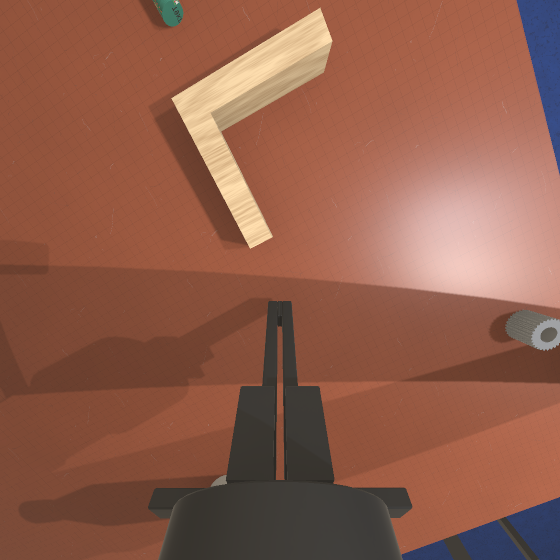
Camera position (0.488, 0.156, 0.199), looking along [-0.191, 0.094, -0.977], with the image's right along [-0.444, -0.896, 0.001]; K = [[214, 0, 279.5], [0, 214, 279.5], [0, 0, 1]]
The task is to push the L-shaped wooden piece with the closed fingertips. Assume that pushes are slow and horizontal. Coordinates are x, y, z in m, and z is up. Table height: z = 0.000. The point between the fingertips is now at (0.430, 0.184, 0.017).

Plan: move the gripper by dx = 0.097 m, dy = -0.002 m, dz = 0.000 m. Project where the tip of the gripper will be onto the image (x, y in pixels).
(228, 202)

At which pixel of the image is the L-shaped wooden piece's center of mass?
(244, 134)

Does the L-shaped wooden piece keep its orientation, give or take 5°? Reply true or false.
false
